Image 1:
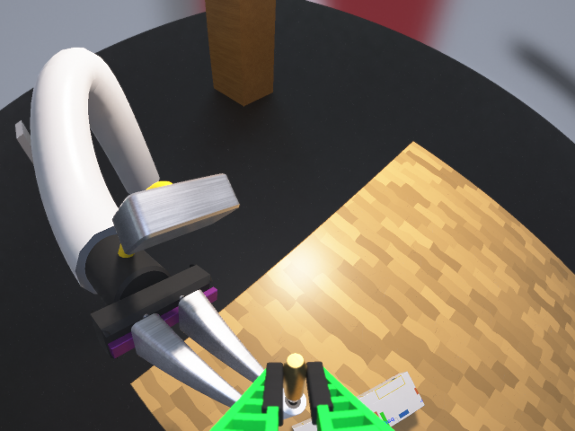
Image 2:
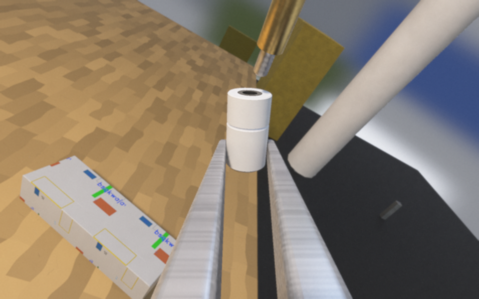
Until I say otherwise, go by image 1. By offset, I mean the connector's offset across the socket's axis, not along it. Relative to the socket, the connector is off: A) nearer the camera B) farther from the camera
A
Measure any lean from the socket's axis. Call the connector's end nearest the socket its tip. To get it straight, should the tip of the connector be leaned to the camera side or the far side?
Lean it 22° to the camera side.
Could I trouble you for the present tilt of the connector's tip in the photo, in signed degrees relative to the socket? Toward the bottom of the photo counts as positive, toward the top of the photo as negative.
+15°
